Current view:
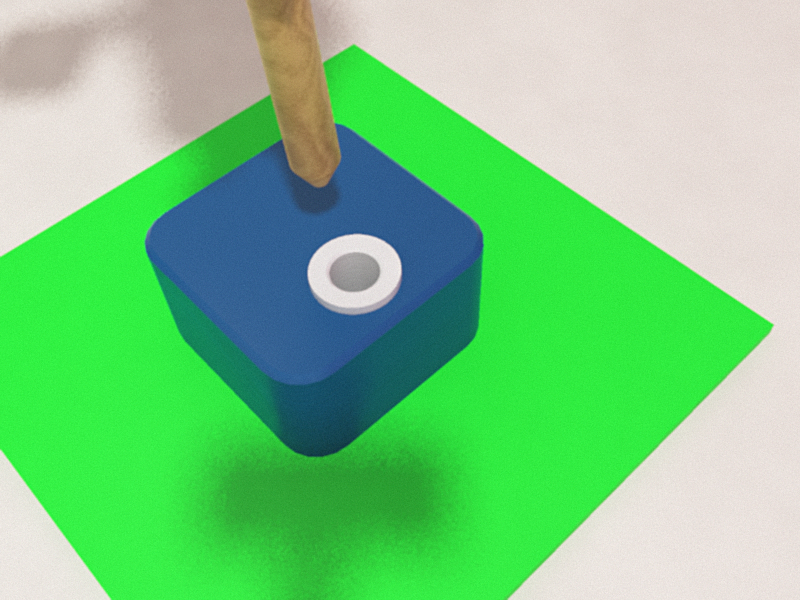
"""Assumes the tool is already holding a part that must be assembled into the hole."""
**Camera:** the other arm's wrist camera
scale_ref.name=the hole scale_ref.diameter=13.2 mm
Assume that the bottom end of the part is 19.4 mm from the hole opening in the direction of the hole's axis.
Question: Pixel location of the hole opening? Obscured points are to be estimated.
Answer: x=354, y=270

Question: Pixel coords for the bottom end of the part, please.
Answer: x=319, y=180

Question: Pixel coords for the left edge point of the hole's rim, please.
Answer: x=328, y=273

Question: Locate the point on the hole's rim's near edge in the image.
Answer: x=357, y=290

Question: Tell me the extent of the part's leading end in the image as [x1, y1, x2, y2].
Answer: [311, 174, 328, 187]

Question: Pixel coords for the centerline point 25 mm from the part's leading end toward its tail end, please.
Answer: x=302, y=104

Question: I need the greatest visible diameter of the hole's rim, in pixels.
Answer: 52

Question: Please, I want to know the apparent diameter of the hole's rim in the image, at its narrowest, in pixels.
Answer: 40

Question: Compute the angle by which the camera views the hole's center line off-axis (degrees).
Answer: 39

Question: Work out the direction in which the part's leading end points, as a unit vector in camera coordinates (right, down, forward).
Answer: [0.09, 0.58, 0.81]

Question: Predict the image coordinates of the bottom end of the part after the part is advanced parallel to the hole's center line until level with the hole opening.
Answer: x=327, y=232

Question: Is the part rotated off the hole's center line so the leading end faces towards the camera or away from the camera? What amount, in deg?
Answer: 1° away

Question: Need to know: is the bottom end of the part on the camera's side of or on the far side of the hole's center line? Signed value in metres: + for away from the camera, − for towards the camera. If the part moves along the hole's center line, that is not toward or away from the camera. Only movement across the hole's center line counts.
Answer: 0.0141

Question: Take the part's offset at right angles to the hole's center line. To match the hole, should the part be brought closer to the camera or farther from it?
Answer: Closer

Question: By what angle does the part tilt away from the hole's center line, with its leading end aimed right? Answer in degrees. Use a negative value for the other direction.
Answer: 3

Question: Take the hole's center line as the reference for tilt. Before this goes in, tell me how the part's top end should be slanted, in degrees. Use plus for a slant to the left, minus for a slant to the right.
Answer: -3°

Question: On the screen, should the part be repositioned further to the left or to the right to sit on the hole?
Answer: It should be repositioned further to the right.

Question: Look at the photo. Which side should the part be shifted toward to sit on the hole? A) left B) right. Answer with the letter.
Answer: B
